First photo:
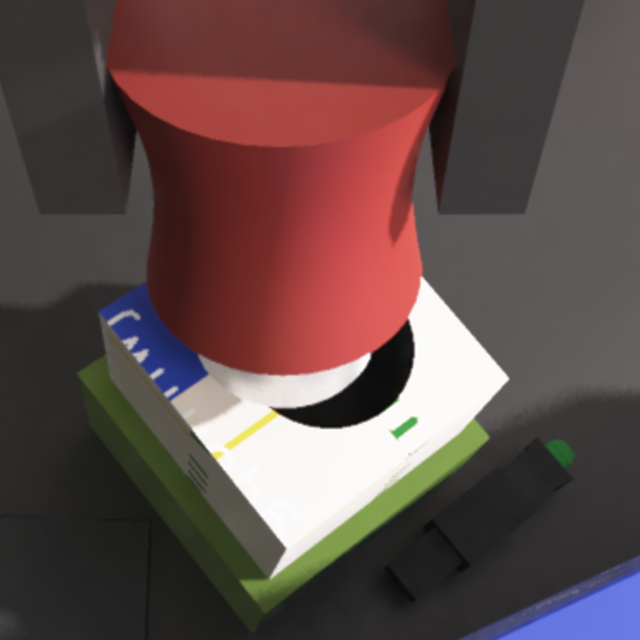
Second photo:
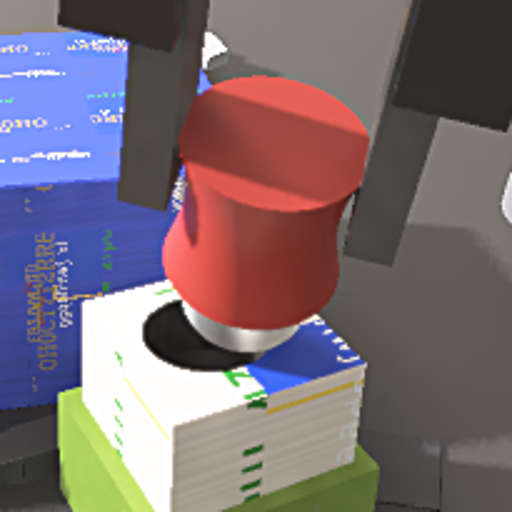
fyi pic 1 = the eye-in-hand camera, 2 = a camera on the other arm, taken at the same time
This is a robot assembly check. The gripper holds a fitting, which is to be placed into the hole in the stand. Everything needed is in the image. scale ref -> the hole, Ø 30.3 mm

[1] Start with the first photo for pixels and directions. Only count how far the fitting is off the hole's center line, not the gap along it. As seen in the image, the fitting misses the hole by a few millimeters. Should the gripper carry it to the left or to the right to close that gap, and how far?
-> To the right, 6 mm
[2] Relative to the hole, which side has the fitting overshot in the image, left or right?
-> Left
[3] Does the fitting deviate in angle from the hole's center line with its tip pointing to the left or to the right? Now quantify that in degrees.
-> right, 11.0 degrees
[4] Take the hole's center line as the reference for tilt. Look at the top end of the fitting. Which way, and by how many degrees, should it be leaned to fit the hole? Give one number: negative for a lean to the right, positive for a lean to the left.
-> -11.0°
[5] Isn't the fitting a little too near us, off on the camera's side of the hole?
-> Yes
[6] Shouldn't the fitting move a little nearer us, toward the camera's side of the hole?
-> No
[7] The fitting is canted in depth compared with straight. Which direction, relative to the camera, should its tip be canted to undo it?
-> Away from the camera
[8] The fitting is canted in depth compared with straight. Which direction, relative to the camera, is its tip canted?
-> Toward the camera
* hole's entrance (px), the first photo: (325, 342)
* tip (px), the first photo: (284, 339)
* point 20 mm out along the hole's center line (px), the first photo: (347, 284)
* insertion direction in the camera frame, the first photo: [-0.12, 0.25, 0.96]
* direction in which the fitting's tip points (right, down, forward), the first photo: [0.00, 0.50, 0.87]
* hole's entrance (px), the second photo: (206, 332)
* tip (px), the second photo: (243, 305)
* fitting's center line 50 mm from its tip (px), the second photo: (274, 146)
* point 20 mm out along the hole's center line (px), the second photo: (210, 258)
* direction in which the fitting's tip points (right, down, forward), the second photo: [-0.16, 0.73, 0.67]
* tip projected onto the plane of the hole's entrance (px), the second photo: (241, 329)
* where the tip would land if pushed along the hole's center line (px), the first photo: (279, 356)
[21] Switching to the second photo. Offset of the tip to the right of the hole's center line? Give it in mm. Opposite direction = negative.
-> 8
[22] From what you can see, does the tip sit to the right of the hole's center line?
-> yes
